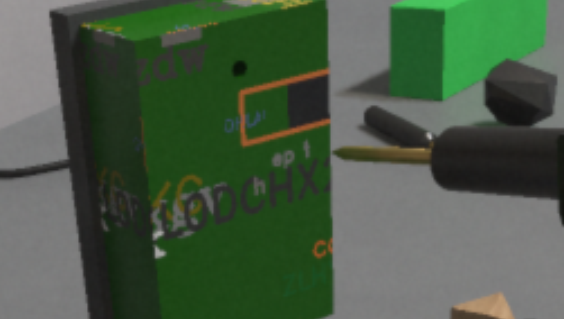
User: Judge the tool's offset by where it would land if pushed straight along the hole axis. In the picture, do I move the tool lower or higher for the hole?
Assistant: Move it higher in the picture.
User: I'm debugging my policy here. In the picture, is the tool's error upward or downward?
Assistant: Downward
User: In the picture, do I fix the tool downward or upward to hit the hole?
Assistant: Fix it upward in the picture.
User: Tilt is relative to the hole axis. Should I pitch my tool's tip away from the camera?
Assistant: No.
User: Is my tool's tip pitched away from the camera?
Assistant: Yes.
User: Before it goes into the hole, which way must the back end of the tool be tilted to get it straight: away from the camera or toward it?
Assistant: The back end must be tilted 4.1° away from the camera.
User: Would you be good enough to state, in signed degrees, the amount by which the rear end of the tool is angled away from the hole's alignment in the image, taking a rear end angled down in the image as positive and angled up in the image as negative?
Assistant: -9.6°
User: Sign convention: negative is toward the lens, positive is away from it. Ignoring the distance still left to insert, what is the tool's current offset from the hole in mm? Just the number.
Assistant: 2.8
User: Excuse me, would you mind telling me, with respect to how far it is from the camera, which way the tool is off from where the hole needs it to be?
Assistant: Too far from the camera
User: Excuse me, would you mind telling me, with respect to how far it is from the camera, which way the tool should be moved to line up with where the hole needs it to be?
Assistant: Nearer the camera
